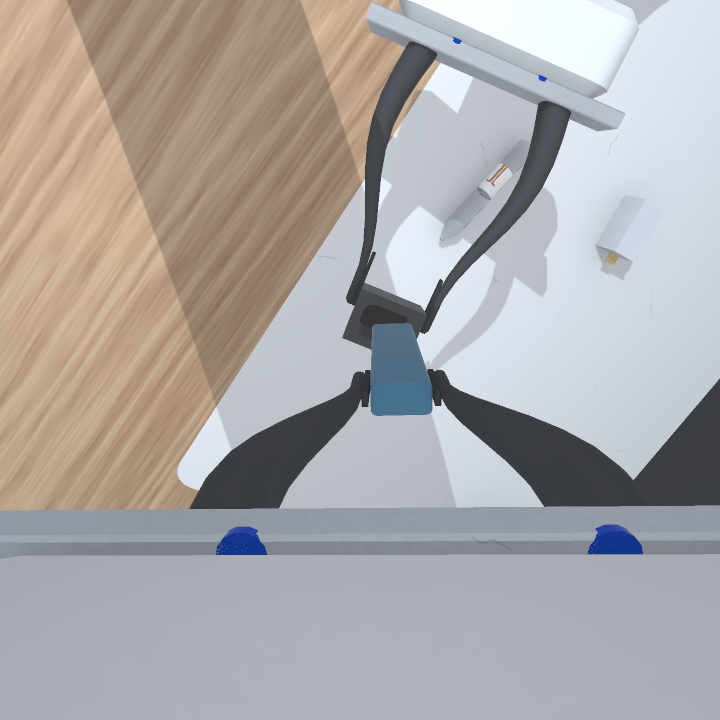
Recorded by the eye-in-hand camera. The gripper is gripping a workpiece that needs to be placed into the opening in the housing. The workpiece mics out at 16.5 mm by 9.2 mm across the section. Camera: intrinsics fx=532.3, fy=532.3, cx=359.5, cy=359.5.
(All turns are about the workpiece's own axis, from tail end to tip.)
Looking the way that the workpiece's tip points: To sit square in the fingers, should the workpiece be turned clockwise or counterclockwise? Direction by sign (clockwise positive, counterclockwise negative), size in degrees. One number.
0.0
